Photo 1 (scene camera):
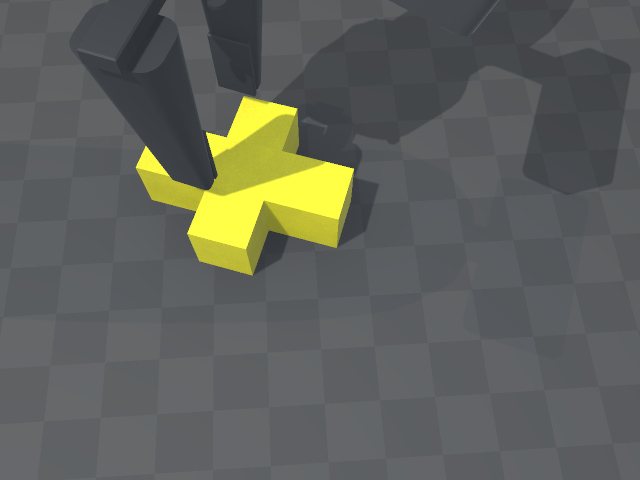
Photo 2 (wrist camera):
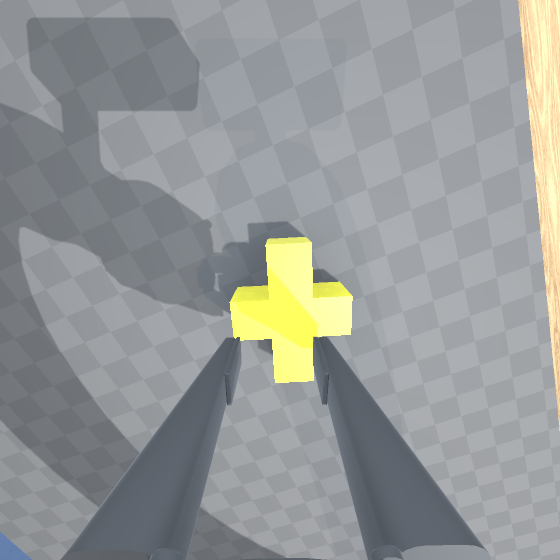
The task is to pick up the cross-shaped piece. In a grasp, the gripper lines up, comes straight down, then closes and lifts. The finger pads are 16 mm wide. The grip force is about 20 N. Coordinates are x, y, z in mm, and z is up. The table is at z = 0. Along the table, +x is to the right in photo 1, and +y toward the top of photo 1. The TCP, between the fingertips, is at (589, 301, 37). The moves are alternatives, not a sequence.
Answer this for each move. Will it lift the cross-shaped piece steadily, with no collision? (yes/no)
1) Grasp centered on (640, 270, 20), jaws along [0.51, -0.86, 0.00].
no
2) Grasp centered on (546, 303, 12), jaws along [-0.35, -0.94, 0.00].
no
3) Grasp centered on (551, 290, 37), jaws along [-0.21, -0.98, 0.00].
no
